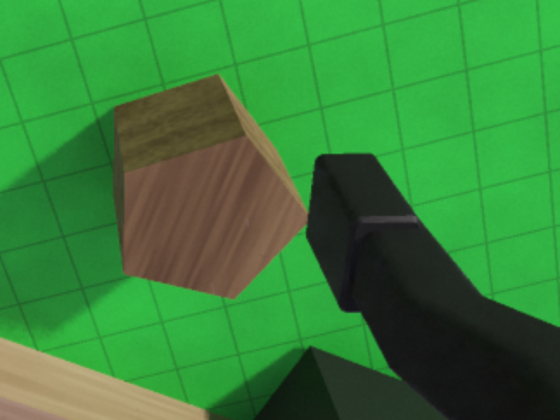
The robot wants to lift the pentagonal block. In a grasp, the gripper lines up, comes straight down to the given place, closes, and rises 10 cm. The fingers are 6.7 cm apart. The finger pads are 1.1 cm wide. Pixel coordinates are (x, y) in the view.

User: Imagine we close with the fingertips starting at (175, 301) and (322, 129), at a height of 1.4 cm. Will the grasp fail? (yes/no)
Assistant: no
